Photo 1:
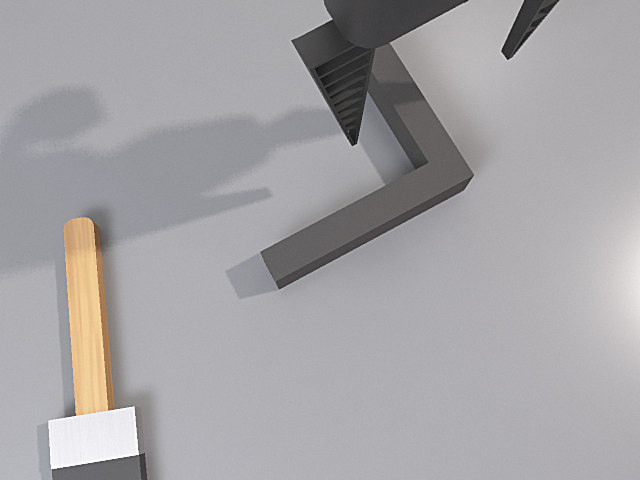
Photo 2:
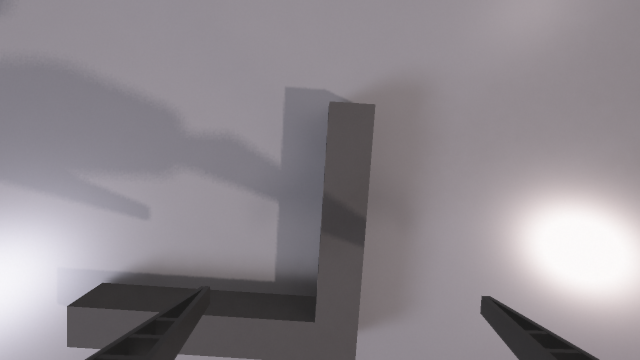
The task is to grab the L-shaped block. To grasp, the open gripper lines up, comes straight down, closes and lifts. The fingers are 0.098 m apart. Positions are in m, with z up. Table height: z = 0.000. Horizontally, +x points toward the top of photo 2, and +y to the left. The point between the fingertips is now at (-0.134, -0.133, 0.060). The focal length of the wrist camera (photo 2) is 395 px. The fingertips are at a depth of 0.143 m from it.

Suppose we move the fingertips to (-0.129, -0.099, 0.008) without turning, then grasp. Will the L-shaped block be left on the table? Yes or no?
No
